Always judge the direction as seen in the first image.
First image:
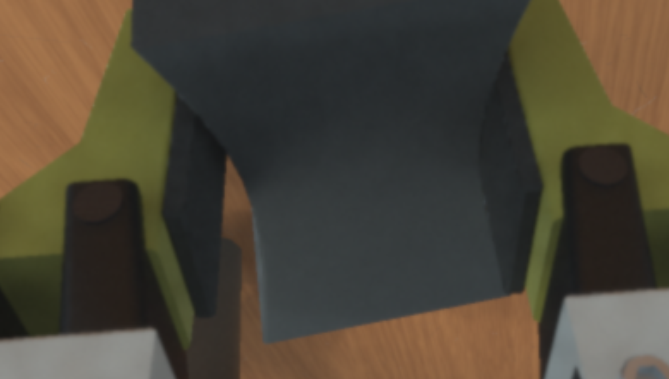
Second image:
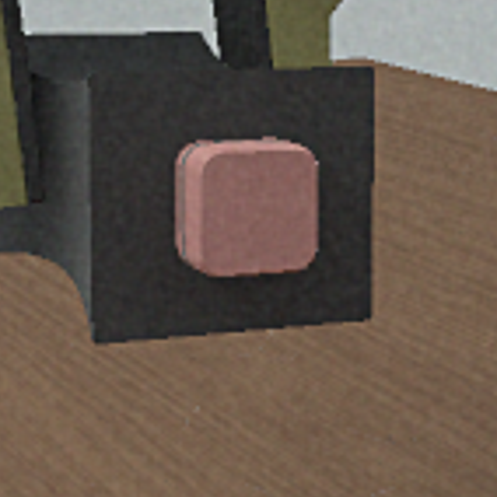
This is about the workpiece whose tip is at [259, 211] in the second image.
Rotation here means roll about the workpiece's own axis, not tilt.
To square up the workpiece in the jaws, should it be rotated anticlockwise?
No

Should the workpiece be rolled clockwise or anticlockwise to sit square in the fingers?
Clockwise
